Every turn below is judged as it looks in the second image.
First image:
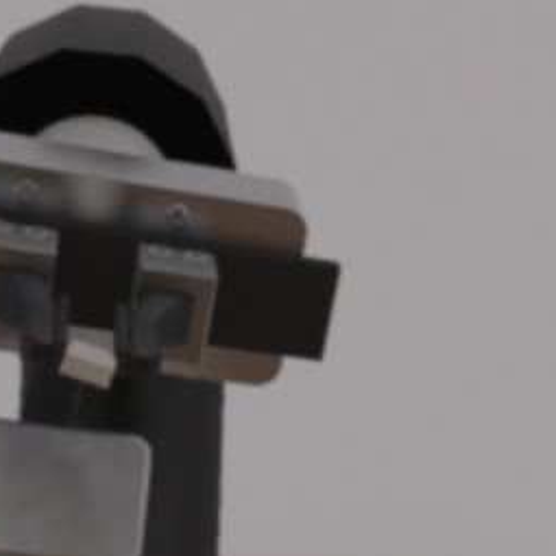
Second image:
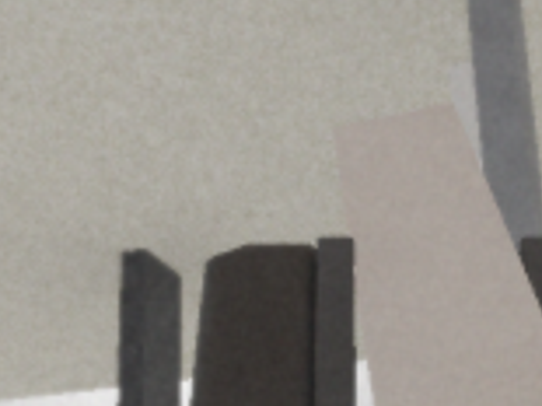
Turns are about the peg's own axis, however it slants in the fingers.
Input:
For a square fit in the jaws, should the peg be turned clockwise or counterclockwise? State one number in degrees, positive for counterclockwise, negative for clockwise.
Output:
-11
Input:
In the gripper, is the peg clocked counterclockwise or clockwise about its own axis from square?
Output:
Counterclockwise
